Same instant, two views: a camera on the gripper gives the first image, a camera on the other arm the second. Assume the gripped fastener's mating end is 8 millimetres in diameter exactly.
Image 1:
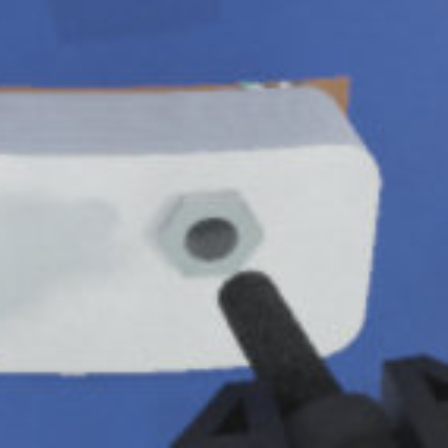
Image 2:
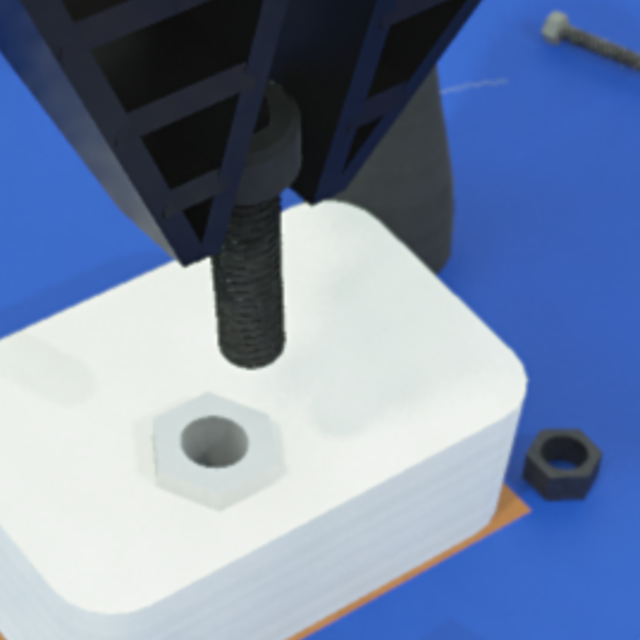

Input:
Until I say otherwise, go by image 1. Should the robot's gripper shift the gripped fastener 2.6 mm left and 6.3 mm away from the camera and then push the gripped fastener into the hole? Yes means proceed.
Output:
No. Tilt the gripped fastener's rear end 7.9 degrees left, pivoting on its tip. Then make that move, and slide it straight in.
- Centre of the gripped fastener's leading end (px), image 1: [244, 292]
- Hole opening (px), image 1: [211, 239]
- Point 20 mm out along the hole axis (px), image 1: [230, 313]
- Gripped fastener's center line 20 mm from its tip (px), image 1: [297, 383]
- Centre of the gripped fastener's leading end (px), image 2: [252, 343]
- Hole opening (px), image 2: [214, 441]
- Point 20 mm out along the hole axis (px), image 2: [222, 327]
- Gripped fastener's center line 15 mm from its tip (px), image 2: [246, 254]
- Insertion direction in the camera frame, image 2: [-0.09, 0.55, 0.83]
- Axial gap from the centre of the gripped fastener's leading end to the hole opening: 23.9 mm
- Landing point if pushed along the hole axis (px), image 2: [239, 480]
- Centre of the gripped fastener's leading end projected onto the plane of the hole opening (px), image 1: [219, 204]
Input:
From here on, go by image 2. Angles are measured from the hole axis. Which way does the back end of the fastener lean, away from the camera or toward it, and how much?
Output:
Toward the camera, 5.7 degrees.
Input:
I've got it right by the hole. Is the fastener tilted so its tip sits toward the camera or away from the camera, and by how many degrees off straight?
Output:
Tip away from the camera, 5.7°
